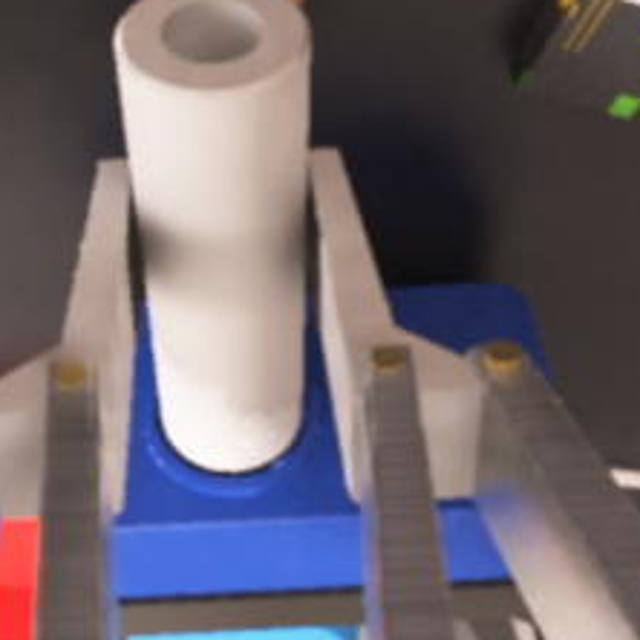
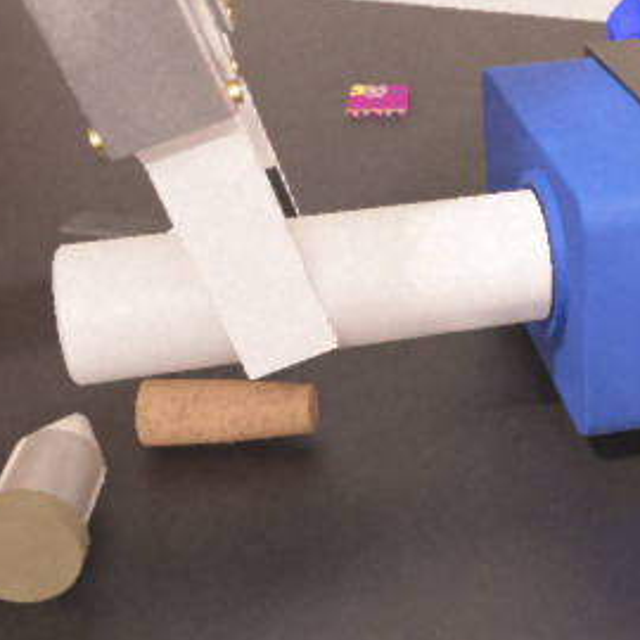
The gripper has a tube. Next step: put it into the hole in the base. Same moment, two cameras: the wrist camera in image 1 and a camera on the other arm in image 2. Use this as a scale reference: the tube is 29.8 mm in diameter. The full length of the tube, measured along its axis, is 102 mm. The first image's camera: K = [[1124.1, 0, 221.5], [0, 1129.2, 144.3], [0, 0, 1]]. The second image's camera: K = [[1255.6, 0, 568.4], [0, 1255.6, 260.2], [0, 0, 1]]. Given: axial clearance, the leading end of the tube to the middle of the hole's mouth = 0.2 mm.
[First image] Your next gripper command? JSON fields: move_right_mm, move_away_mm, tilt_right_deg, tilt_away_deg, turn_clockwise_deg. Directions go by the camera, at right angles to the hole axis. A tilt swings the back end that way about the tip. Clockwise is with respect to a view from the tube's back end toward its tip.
{"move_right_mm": 0.0, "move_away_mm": 0.0, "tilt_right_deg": 0, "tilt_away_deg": 0, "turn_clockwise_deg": 0}
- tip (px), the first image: (232, 407)
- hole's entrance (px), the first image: (232, 407)
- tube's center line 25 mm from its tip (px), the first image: (228, 336)
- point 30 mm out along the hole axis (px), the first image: (227, 321)
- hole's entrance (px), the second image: (536, 254)
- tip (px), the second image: (535, 254)
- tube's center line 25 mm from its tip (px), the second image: (427, 268)
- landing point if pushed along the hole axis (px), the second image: (536, 254)
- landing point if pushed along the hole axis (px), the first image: (232, 407)
